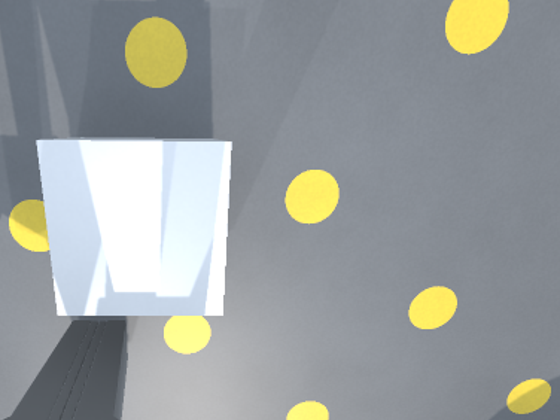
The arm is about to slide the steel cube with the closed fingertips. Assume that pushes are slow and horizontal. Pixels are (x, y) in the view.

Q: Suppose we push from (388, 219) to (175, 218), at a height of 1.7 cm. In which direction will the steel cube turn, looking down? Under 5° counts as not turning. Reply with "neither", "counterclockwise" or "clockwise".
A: neither
